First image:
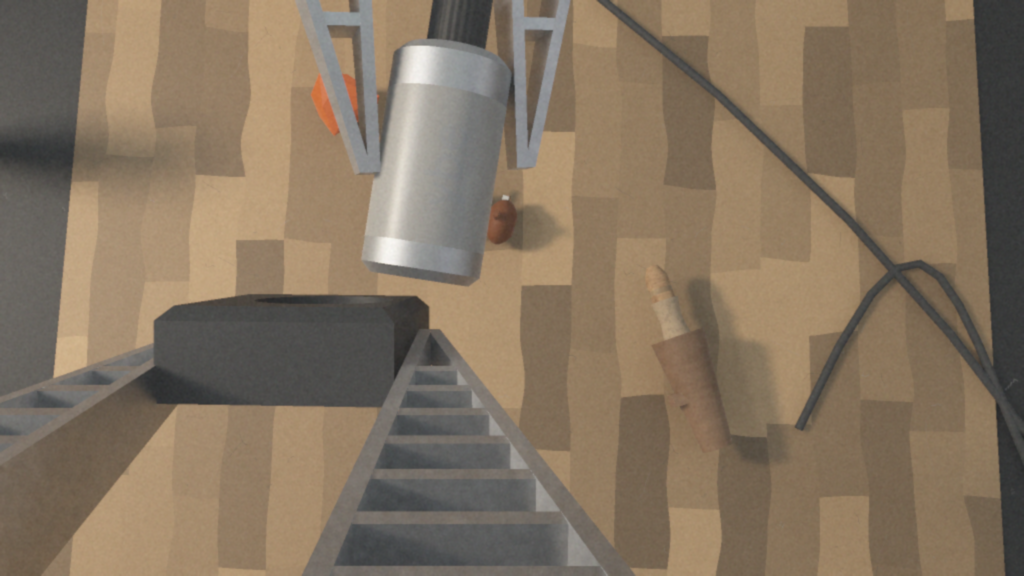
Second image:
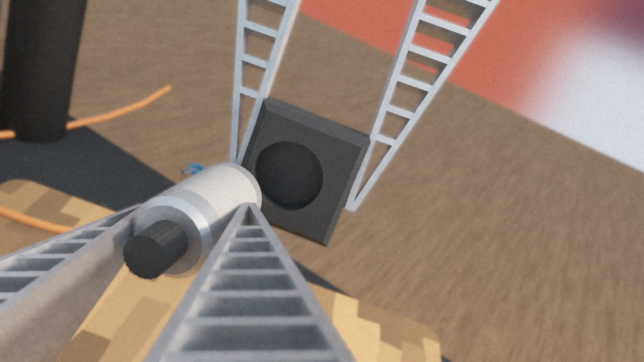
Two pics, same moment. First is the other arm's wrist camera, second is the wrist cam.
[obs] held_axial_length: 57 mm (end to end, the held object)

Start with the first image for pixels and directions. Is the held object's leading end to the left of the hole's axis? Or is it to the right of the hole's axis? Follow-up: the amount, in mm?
18.0 mm right

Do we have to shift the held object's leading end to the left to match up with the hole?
Yes

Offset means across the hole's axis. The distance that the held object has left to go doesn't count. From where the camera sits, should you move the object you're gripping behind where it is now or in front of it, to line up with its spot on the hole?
In front

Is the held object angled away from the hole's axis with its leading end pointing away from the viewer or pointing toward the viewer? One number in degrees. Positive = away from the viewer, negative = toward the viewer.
-1.3

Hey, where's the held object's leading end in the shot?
[419, 279]

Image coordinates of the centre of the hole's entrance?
[324, 299]

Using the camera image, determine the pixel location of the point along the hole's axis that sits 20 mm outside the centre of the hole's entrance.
[324, 192]

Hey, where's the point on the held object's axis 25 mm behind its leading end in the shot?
[438, 155]

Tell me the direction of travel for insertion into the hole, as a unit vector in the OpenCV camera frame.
[-0.01, 1.00, 0.05]

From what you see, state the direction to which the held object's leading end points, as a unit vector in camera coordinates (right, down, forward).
[-0.15, 0.99, 0.00]

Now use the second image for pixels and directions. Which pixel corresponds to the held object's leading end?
[230, 194]

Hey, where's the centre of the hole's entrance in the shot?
[287, 176]

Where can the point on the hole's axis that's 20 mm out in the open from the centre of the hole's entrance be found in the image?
[279, 192]

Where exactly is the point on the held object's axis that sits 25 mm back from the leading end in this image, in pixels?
[200, 216]

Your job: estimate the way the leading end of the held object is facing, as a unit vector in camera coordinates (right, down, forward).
[0.22, -0.25, 0.94]

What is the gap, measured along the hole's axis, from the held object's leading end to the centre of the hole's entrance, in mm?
3.6

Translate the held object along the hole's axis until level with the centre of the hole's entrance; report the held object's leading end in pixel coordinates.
[233, 191]

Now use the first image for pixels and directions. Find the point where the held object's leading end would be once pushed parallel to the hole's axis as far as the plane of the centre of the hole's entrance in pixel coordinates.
[419, 297]

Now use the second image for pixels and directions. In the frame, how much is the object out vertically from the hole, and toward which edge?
5.8 mm, toward the bottom edge

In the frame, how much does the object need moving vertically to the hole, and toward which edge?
5.8 mm, toward the top edge
